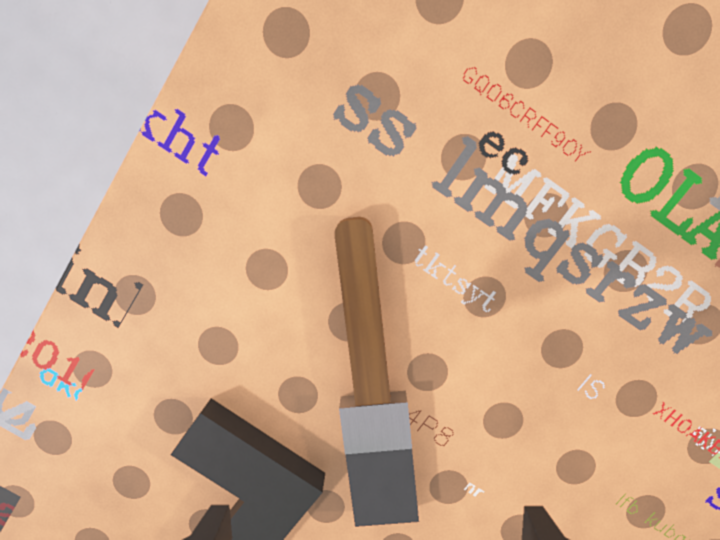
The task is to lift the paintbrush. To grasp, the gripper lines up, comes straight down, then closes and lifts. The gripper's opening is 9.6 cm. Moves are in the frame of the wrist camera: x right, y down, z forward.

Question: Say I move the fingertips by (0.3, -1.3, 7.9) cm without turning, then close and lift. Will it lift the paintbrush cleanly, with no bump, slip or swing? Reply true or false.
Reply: false
